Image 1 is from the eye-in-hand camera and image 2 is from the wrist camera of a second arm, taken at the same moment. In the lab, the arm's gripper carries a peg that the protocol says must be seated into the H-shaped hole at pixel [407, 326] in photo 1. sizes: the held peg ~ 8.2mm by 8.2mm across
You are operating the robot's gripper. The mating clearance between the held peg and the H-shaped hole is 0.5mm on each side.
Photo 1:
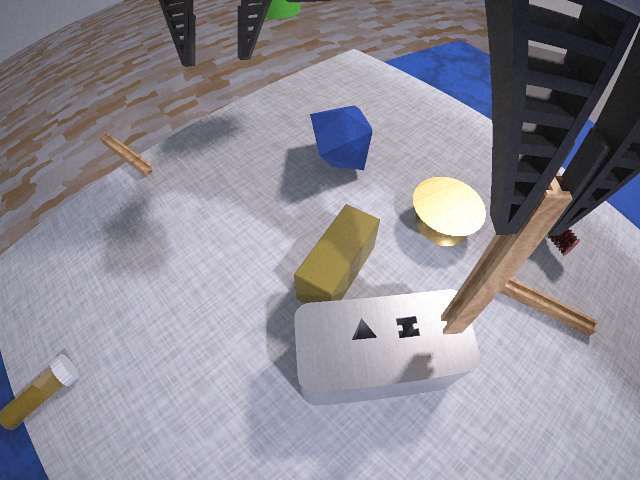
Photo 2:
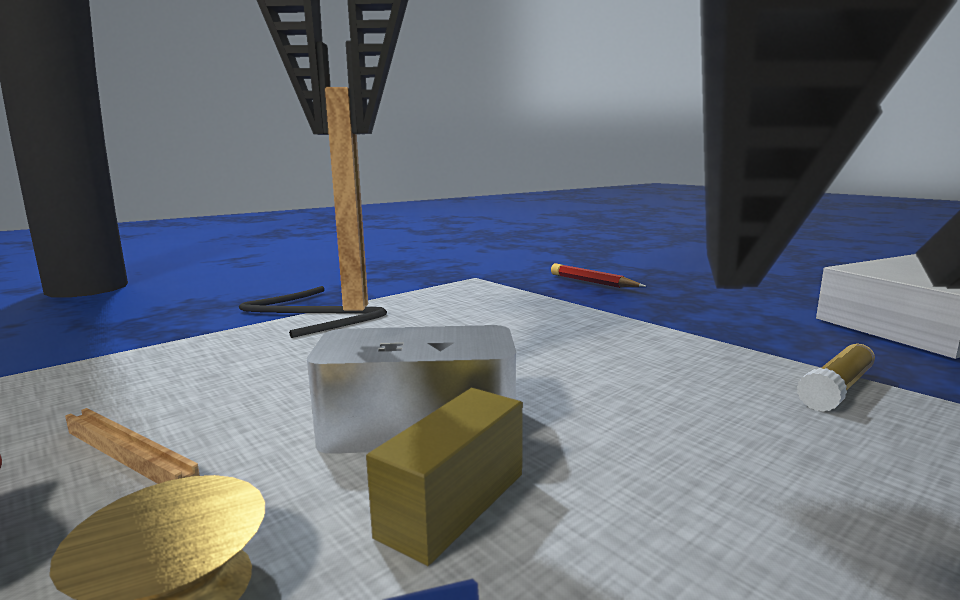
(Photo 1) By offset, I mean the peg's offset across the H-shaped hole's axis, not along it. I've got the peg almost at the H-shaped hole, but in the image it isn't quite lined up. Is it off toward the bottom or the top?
bottom
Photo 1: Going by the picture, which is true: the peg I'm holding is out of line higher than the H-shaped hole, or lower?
lower
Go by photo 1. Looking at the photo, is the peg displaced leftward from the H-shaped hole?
No
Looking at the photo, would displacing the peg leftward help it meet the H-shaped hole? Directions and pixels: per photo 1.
Yes
